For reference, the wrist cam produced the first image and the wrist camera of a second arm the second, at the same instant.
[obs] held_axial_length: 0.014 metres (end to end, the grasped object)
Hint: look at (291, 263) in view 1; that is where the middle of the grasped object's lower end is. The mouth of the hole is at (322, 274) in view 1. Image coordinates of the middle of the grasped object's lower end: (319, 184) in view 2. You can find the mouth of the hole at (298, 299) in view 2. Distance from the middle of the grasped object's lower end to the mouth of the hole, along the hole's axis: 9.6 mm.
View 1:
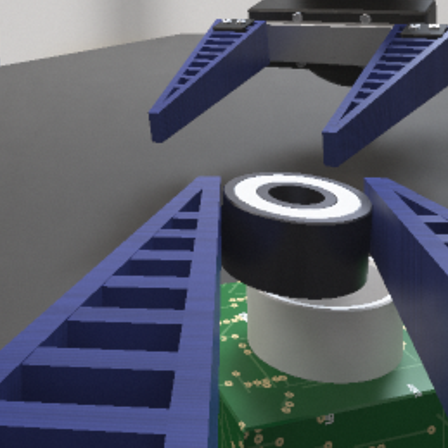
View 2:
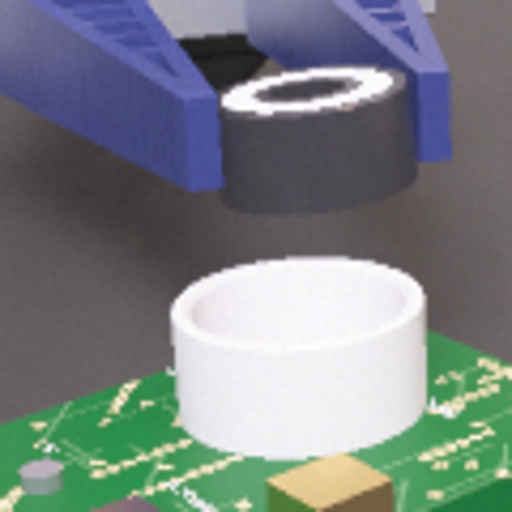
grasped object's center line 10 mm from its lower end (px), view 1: (295, 213)
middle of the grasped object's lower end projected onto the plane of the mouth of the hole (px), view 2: (323, 249)
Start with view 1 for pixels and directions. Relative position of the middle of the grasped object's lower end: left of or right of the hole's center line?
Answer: left
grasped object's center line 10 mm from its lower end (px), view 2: (310, 114)
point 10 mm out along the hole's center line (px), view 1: (322, 229)
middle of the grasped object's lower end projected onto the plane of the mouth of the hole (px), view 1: (292, 311)
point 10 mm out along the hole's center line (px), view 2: (293, 226)
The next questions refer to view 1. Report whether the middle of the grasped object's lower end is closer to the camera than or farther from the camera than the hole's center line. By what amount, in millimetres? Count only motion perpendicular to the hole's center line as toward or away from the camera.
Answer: 18.3 mm closer
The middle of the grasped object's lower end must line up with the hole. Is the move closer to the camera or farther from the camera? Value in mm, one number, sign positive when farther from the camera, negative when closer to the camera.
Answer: 18.3
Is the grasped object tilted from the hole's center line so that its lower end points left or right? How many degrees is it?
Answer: 4° left
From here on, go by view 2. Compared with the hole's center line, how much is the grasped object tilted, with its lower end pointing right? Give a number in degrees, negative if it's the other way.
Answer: 4
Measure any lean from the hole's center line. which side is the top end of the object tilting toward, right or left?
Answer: left
